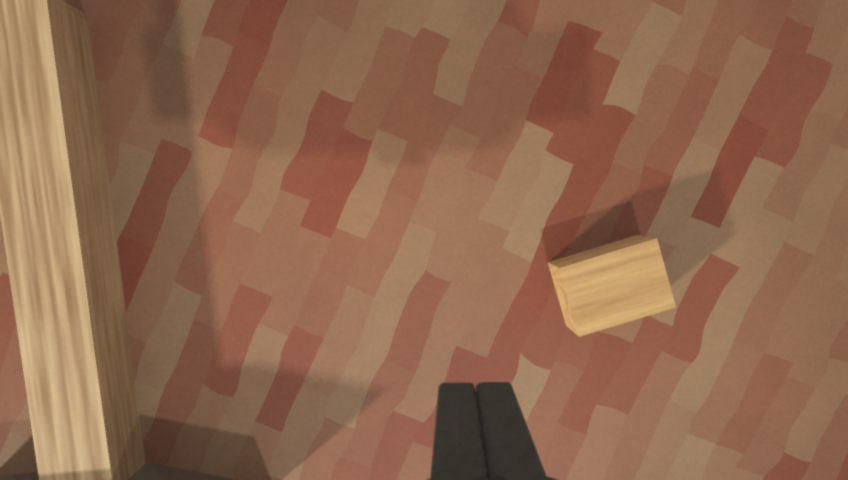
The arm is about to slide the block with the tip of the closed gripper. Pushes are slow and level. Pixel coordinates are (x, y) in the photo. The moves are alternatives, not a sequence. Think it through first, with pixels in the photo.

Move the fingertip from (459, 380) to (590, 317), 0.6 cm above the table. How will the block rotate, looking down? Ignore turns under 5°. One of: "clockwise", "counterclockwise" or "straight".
Center of mass: (609, 283)
Looking along the push, its line passes 0.8 cm right of the center of mass.
Pushing on the right turns it counterclockwise.
Answer: counterclockwise

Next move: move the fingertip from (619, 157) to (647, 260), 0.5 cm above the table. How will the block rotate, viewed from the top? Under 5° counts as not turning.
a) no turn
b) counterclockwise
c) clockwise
Center of mass: (609, 283)
Looking along the push, its line passes 1.4 cm left of the center of mass.
Pushing on the left turns it clockwise.
Answer: c

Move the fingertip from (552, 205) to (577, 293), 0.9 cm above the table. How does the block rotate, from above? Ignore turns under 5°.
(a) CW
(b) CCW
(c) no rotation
Center of mass: (609, 283)
Looking along the push, its line passes 1.1 cm right of the center of mass.
Pushing on the right turns it counterclockwise.
Answer: b

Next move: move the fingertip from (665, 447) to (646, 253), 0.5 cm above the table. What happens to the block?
Center of mass: (609, 283)
Looking along the push, its line passes 1.4 cm right of the center of mass.
Pushing on the right turns it counterclockwise.
Answer: It slides, and turns counterclockwise by about 60° (seen from above).

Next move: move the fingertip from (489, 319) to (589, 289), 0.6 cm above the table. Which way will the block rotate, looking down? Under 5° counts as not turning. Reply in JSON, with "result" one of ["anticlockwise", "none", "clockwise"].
Center of mass: (609, 283)
The line of the push goes through the center of mass.
That leaves almost no lever to turn it.
Answer: {"result": "none"}

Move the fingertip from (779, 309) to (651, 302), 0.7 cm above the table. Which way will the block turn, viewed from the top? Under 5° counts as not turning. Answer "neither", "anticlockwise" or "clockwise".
Center of mass: (609, 283)
Looking along the push, its line passes 0.5 cm left of the center of mass.
Pushing on the left turns it clockwise.
Answer: clockwise

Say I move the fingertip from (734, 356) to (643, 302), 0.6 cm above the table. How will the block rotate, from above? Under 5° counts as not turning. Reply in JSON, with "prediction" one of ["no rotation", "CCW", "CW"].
Center of mass: (609, 283)
The line of the push goes through the center of mass.
The fingertip meets that side 43° from head-on, so it slides along it, and the force ends up right of the center of mass.
That turns it counterclockwise.
Answer: {"prediction": "CCW"}

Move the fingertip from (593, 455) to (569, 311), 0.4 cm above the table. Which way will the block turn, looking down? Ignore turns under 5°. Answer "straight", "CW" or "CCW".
Center of mass: (609, 283)
Looking along the push, its line passes 1.3 cm left of the center of mass.
Pushing on the left turns it clockwise.
Answer: CW
